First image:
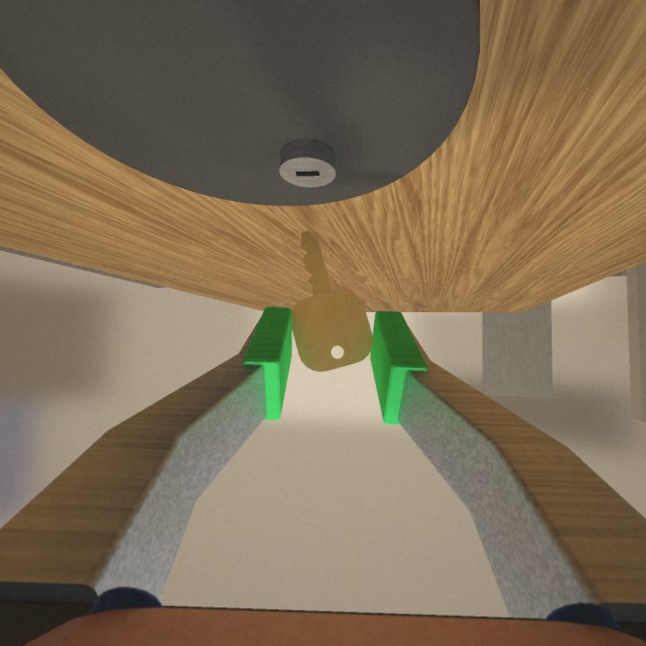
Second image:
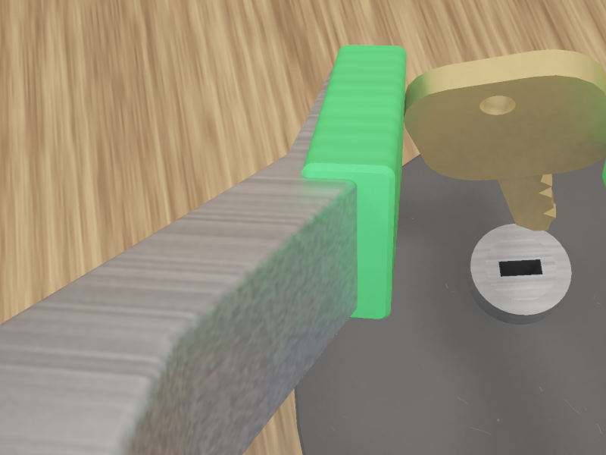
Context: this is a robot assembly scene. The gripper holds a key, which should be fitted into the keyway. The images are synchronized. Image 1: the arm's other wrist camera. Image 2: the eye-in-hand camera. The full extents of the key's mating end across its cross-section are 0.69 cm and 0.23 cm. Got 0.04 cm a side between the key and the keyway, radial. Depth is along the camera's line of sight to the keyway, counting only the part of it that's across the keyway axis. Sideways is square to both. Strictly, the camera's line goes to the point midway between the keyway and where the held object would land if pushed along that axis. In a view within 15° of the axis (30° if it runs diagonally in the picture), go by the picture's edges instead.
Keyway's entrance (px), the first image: [307, 173]
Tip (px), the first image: [304, 233]
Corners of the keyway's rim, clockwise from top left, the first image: [295, 171], [318, 170], [319, 175], [296, 176]
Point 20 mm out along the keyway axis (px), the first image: [305, 234]
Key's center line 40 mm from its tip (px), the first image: [338, 354]
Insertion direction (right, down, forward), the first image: [0.04, -1.00, 0.08]
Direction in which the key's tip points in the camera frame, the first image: [-0.26, -0.96, 0.10]
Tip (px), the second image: [541, 224]
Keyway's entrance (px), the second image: [520, 268]
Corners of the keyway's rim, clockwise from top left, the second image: [498, 261], [540, 259], [542, 274], [500, 276]
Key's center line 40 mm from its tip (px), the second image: [496, 89]
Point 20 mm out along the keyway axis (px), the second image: [540, 223]
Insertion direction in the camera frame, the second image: [0.12, 0.41, 0.90]
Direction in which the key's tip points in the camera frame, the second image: [0.41, 0.38, 0.83]
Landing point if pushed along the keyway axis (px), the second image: [521, 267]
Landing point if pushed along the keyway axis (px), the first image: [307, 173]
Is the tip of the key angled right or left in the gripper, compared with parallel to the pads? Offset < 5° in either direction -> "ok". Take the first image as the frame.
Left
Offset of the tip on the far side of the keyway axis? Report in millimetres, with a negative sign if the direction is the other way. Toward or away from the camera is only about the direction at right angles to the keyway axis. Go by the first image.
0
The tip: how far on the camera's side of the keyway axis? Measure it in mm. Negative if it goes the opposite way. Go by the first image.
0
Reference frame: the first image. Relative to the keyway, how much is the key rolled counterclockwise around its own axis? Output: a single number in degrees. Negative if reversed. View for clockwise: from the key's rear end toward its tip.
-7.0
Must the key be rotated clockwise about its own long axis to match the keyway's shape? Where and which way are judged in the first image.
No
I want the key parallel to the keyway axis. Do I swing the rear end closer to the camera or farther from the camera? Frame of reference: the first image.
Farther
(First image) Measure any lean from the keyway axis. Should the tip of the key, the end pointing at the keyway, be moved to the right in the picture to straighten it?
Yes
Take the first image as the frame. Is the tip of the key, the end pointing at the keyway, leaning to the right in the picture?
No
